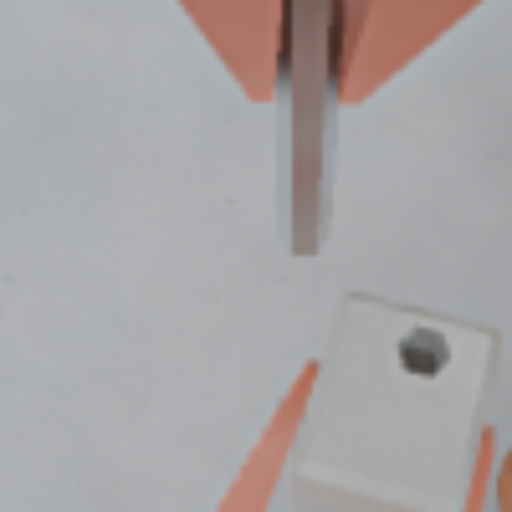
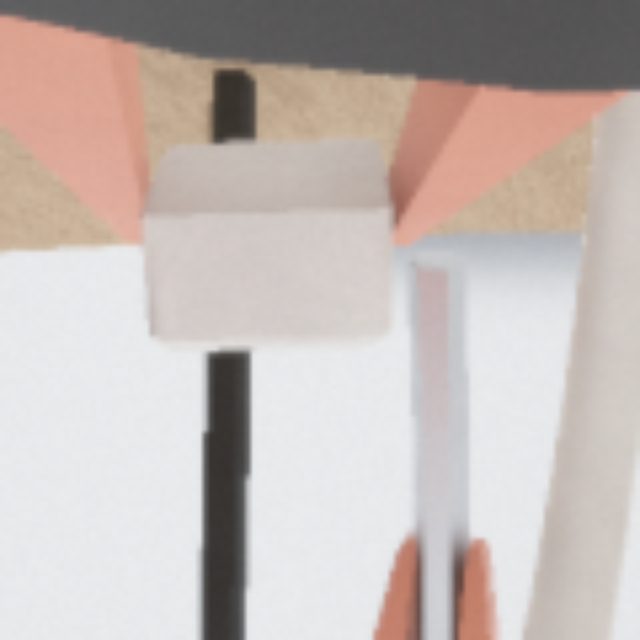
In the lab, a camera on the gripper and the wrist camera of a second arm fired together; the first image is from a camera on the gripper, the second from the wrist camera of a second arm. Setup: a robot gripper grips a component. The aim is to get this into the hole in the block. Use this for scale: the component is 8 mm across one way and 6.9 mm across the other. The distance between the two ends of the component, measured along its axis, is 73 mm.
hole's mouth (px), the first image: (423, 351)
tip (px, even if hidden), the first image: (303, 236)
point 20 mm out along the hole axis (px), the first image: (445, 302)
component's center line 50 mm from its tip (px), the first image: (308, 55)
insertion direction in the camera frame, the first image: [0.02, 0.40, 0.92]
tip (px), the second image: (436, 257)
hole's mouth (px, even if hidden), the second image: (265, 283)
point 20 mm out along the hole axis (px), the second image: (271, 429)
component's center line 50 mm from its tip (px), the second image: (441, 577)
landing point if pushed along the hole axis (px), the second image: (436, 247)
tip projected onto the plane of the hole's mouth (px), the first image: (303, 240)

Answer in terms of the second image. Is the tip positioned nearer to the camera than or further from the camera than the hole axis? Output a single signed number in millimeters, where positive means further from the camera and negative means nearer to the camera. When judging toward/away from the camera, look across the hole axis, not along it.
13

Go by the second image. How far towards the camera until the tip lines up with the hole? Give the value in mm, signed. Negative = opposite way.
13

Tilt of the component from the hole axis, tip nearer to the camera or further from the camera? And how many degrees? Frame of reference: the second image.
nearer, 0.1°

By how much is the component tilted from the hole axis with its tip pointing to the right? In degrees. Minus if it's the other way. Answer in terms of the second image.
-2.2

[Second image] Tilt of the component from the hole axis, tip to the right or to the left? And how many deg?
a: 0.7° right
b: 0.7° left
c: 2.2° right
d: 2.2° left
d

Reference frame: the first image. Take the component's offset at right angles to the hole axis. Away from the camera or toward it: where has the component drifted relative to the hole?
Away from it
